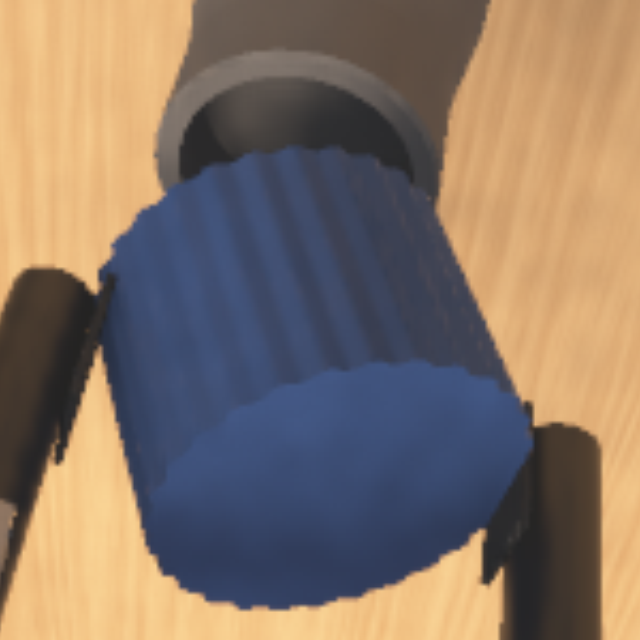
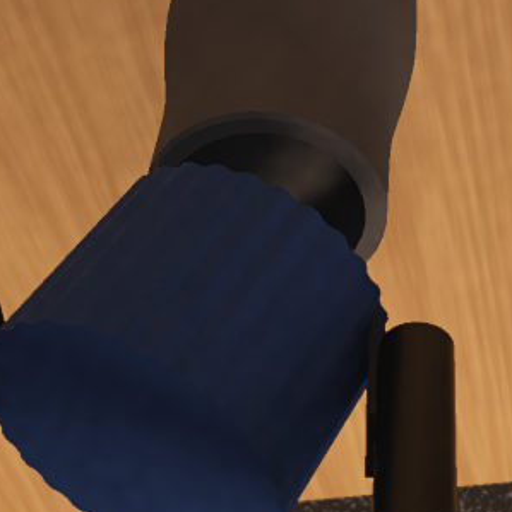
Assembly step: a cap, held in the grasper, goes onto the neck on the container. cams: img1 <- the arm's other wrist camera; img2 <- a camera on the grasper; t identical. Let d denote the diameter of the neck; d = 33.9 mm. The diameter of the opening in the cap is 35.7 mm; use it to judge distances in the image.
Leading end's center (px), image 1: [270, 284]
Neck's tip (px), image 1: [295, 175]
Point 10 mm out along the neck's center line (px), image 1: [281, 230]
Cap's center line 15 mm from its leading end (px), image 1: [305, 388]
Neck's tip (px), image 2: [266, 213]
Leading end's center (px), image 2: [250, 286]
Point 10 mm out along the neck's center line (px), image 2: [259, 260]
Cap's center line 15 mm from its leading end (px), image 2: [190, 365]
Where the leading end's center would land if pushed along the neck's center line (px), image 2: [263, 203]
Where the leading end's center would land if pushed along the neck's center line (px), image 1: [293, 187]
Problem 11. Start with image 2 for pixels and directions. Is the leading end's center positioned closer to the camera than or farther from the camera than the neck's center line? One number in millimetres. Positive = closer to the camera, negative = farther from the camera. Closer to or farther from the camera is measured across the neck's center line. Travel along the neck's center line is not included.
+1.7
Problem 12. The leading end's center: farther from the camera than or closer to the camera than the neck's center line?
Closer
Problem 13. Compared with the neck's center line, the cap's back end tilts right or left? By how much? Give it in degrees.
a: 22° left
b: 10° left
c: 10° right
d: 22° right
a
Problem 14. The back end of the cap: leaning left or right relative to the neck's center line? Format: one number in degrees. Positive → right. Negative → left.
-22
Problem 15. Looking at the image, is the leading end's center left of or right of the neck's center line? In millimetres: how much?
0.6 mm left
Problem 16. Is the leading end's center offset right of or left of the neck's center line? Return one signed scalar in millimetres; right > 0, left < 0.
-0.6
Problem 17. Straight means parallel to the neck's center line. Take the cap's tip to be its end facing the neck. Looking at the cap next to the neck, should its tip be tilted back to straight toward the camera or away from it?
Its tip should be tilted back away from the camera.
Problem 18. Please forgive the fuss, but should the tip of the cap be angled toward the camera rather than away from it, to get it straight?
No
